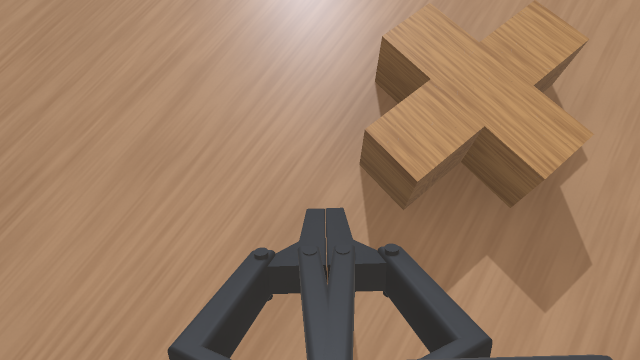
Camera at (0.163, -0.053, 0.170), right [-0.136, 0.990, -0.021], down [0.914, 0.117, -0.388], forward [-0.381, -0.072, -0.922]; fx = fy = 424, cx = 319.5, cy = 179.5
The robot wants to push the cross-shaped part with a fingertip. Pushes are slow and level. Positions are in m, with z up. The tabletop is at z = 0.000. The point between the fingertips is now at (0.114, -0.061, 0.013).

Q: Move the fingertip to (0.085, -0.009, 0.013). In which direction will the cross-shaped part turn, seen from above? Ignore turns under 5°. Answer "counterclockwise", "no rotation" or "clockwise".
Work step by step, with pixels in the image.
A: The push goes from (325, 220) to (461, 168).
In the image, it goes mostly right.
The center of mass is at (469, 104).
The push's line passes below the center of mass.
Pushing right, below the center of mass, turns it counterclockwise.
Answer: counterclockwise

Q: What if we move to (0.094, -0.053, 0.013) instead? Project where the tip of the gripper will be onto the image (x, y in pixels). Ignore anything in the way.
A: (350, 174)

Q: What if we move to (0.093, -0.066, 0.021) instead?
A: (320, 160)
